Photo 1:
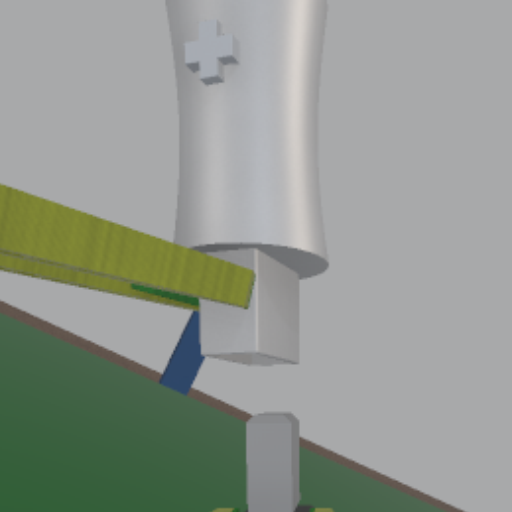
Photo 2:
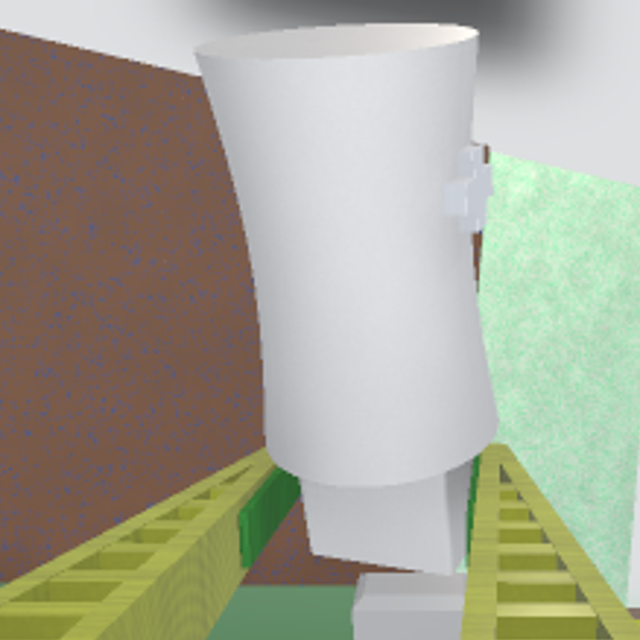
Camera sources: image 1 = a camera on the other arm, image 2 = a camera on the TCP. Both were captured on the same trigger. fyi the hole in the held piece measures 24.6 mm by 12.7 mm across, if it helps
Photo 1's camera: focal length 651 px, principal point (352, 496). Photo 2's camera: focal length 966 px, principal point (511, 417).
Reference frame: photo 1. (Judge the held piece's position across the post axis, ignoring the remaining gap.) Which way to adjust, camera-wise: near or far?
Near.
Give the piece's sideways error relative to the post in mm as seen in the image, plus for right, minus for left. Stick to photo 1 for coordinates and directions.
-5 mm
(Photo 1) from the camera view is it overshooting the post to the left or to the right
to the left
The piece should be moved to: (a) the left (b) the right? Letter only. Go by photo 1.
b
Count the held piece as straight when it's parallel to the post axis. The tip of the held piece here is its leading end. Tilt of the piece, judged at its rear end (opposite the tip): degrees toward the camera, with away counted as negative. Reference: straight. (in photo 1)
-2.7°
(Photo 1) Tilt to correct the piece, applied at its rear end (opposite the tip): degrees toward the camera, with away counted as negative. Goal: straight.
2.7°
